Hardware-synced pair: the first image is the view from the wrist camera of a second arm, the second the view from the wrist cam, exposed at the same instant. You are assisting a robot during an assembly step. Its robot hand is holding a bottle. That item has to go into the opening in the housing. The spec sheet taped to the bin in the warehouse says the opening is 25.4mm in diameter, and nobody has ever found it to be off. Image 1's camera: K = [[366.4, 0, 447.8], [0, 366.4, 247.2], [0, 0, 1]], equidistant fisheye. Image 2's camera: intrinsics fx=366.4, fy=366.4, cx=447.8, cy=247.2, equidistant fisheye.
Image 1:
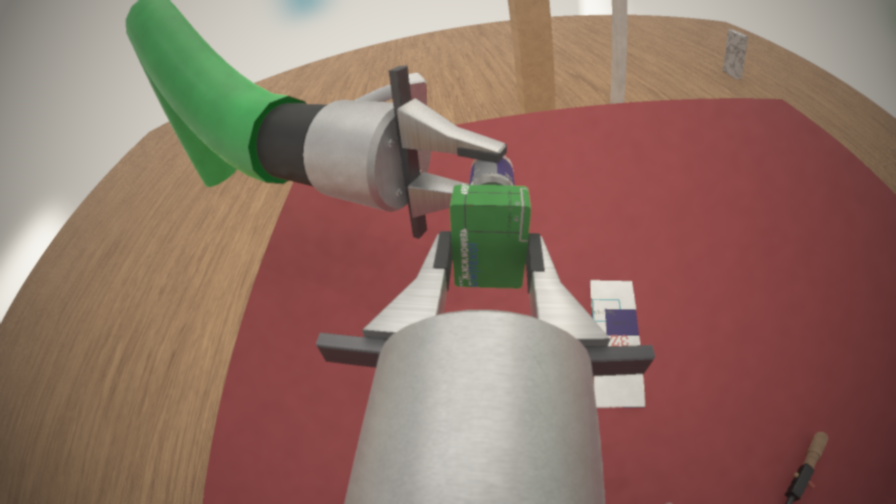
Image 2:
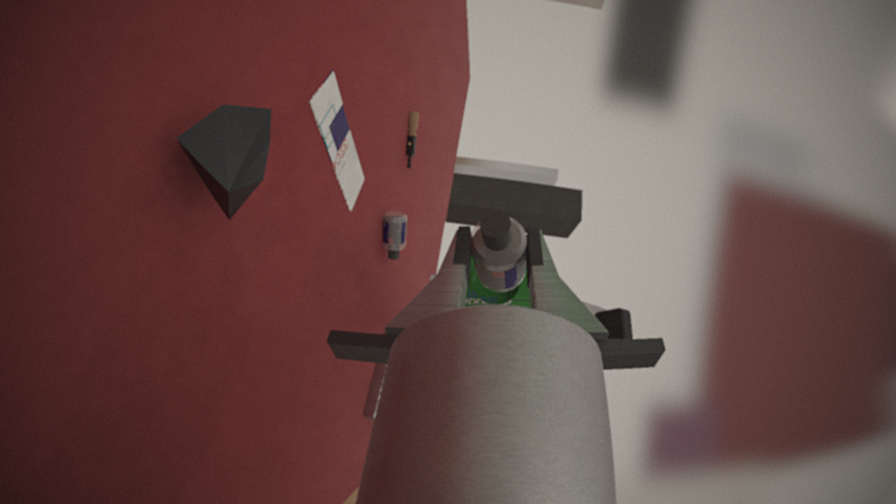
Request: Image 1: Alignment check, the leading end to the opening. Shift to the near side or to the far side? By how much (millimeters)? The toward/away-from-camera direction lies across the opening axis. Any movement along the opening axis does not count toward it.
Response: Far side, 2.6 mm
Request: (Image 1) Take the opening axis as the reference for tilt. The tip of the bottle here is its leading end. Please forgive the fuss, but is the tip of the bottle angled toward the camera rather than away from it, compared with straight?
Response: Yes
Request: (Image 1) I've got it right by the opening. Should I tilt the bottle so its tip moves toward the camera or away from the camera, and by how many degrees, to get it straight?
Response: Tip away from the camera, 3°
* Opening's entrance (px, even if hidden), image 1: [490, 222]
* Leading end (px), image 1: [491, 199]
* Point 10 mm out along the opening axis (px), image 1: [490, 209]
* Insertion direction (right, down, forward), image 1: [-0.10, 0.66, -0.75]
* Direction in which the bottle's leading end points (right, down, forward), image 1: [-0.10, 0.61, -0.78]
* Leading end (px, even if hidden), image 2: [501, 270]
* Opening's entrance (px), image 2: [496, 282]
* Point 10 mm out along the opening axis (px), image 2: [496, 275]
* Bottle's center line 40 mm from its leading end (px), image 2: [496, 232]
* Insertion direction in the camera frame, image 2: [0.12, 0.44, 0.89]
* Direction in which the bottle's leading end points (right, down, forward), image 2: [0.18, 0.44, 0.88]
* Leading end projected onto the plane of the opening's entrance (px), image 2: [500, 281]
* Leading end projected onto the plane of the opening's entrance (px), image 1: [491, 217]
